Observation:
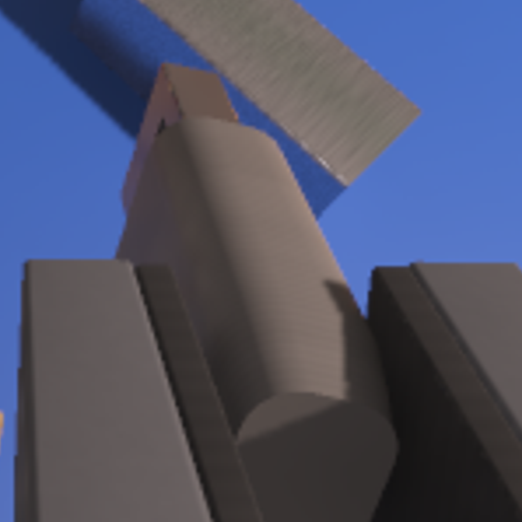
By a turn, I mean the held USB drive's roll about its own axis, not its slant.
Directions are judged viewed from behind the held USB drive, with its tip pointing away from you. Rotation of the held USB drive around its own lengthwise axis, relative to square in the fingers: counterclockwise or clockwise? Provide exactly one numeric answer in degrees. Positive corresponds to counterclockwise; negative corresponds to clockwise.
-12.6
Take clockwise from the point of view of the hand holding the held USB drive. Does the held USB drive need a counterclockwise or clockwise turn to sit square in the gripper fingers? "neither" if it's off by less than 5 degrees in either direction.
counterclockwise
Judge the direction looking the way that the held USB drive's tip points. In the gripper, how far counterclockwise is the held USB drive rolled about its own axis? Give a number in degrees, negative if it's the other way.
-12.6
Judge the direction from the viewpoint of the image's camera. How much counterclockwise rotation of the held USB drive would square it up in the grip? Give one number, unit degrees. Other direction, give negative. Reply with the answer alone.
12.6
